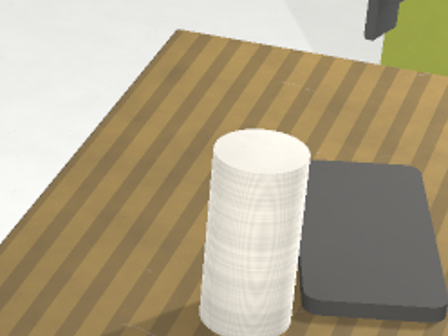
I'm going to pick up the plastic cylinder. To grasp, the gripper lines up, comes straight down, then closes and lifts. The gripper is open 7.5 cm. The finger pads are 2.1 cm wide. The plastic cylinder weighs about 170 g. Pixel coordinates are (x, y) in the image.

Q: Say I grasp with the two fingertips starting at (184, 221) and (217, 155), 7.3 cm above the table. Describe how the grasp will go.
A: It slips out as the fingers close.
